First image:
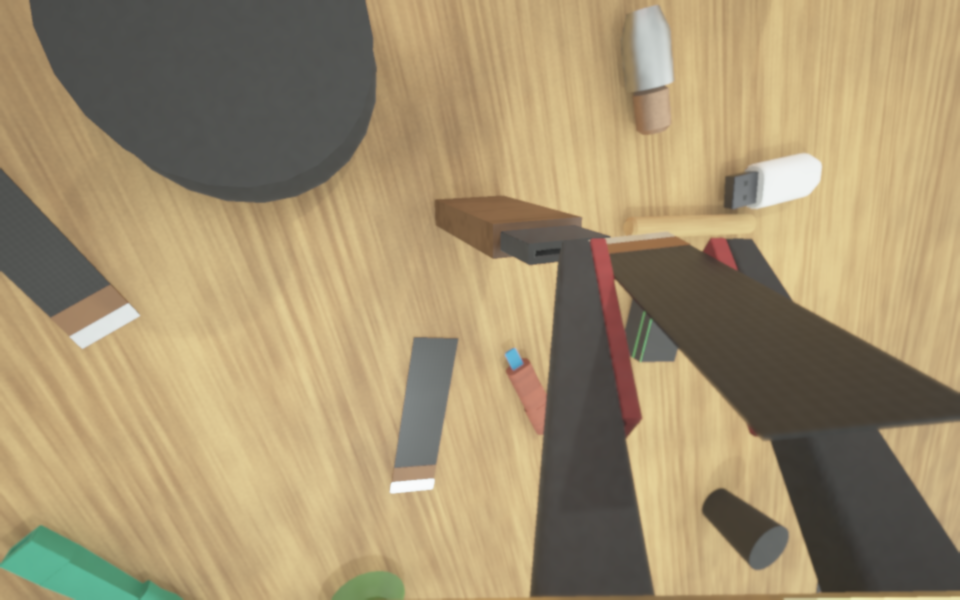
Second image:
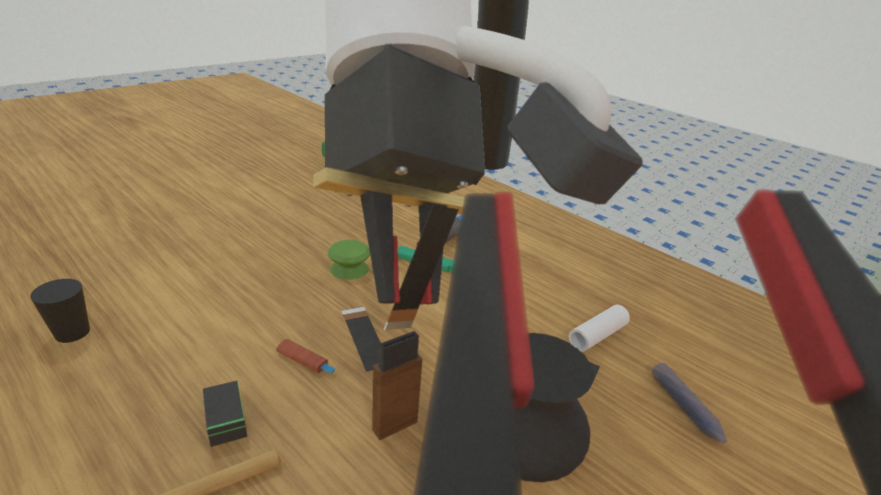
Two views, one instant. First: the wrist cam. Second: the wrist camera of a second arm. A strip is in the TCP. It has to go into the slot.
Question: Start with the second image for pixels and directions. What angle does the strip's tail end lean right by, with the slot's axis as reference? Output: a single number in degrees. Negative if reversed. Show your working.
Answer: Tip at (397, 328)
50 mm back along its center line: (438, 226)
If it were straight, that would be at (402, 229)
The difference has a component of 36.9 px right
At about 2.5 px/mm, that's 36.9 / 2.5 = 14.8 mm
Its tail end leans asin(14.8 / 50) = 17° that way, so its tip points left
Answer: +17

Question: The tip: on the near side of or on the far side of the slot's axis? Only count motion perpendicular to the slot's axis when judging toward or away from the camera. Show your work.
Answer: The second image: tip at (397, 328), slot at (399, 339)
The first image: tip at (624, 238), slot at (570, 250)
Let g be the gap along the axis, d the offset away from the second image's camera, and s the offset to the right in the second image
s ≈ -1.0 mm
In the second image it looks 4.9 mm out along the axis: 0.75 g + 0.66 d = 4.9
In the first image it looks -5.6 mm across the axis (down is positive): 0.99 d - 0.15 s = -5.6
Solving: g = 11.6 mm, d = -5.8 mm
Answer: near side

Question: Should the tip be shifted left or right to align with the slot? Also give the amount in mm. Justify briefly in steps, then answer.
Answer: Tip at (397, 328), slot at (399, 339)
Gap along the axis ≈ 11.6 mm
Pushed straight in, it lands at (396, 348)
Its miss has a component of 2.2 px left
Scale that way ≈ 2.2 px/mm
Offset = 2.2 / 2.2 = 1.0 mm
Answer: 1.0 mm right

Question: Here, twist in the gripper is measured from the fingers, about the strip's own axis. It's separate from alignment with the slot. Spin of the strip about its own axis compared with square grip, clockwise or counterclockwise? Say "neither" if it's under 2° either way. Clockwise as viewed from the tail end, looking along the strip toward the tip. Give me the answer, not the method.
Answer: counterclockwise

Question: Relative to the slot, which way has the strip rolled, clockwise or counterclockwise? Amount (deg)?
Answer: 6° counterclockwise

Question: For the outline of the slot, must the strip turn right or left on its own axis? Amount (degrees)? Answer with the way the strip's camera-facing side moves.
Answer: 6° left

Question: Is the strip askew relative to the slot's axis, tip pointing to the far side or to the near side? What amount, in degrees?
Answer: 12° to the near side

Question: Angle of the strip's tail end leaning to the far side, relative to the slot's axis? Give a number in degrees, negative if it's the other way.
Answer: +12
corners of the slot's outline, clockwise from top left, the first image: (536, 251), (604, 244), (603, 249), (535, 256)
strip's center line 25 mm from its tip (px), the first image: (679, 278)
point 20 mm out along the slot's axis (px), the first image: (634, 275)
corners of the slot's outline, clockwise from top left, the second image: (383, 344), (413, 333), (414, 335), (384, 346)
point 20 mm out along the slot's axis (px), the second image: (401, 305)
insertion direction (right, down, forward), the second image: [-0.08, 0.84, 0.53]
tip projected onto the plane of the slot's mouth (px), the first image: (588, 227)
